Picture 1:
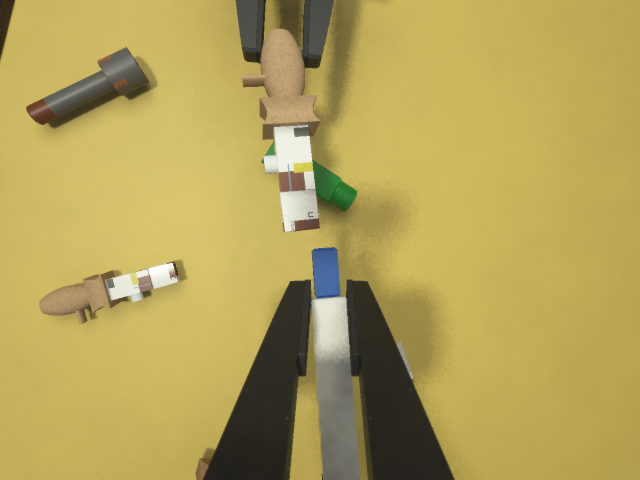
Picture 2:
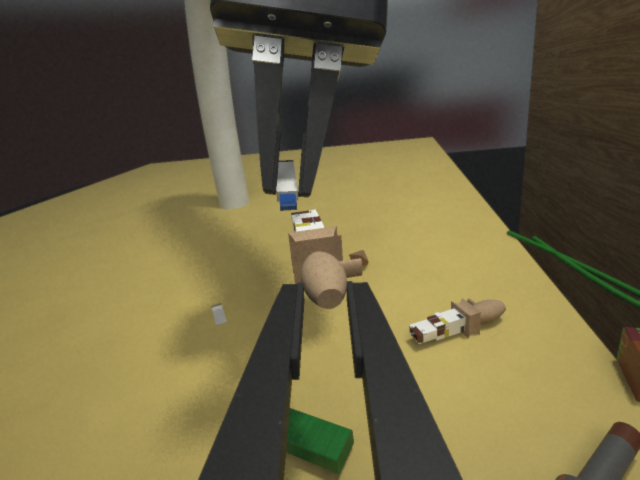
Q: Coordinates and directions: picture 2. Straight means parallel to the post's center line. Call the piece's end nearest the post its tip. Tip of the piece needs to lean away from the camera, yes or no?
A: No

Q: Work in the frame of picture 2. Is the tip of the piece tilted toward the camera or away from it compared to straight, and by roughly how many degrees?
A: Away from the camera, 1.7°

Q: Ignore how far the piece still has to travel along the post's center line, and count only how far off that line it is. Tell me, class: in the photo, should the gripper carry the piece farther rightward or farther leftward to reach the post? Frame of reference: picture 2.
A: It should carry it farther leftward.

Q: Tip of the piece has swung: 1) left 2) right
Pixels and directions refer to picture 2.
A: 1

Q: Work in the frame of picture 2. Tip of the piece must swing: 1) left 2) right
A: 2

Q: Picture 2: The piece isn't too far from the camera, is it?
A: Yes, it is.

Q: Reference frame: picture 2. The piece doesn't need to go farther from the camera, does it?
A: No, it doesn't.

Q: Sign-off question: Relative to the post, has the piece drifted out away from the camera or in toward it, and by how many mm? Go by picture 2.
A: Out away from the camera, 4.4 mm
